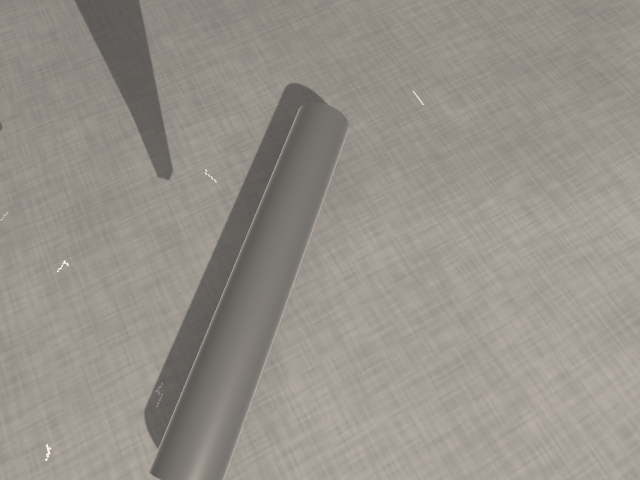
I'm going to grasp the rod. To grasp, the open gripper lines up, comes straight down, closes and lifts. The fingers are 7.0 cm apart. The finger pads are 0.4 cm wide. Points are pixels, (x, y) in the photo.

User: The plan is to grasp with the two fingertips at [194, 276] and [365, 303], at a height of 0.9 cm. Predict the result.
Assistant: It's held firmly, and lifts cleanly.
